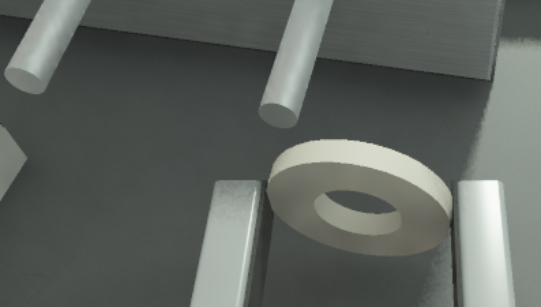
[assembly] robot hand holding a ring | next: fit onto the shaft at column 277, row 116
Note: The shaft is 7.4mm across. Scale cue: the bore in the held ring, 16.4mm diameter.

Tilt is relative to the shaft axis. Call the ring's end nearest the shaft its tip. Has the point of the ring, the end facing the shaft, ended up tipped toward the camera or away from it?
Toward the camera
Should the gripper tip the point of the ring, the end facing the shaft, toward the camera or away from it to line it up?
Away from it
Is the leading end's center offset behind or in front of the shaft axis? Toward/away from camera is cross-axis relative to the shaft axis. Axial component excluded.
behind
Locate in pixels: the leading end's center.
(363, 191)
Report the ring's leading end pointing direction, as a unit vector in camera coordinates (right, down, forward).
[0.15, -0.88, 0.45]
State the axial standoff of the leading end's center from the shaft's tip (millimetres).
10.7
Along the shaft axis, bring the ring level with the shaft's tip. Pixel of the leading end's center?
(373, 145)
